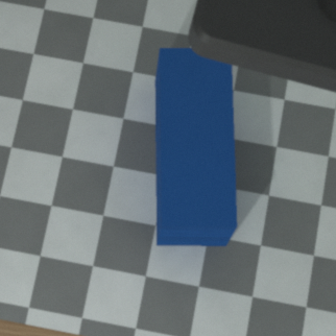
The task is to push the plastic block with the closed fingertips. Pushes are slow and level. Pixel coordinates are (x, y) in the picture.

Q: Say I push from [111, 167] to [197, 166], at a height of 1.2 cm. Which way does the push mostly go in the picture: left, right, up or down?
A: right

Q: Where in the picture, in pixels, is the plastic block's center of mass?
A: [193, 148]

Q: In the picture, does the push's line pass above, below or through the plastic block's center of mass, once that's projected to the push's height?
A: Below it

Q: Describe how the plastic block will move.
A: It slides, and turns counterclockwise by about 20° (seen from above).
